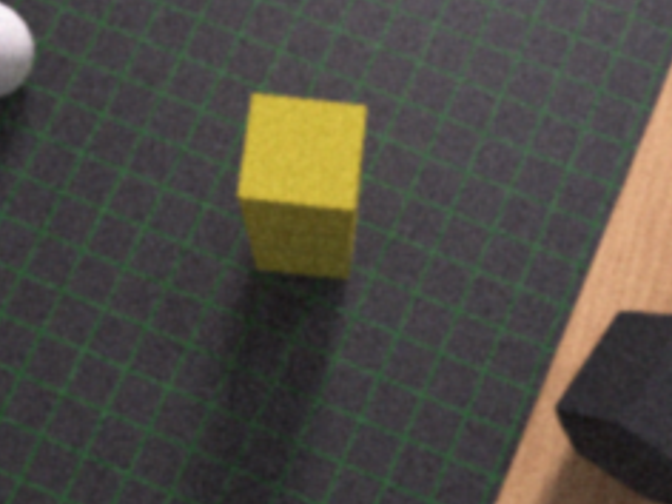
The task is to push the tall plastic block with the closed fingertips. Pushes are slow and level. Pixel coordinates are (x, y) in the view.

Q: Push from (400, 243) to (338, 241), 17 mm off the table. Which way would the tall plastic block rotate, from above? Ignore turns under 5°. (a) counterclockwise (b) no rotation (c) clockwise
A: c
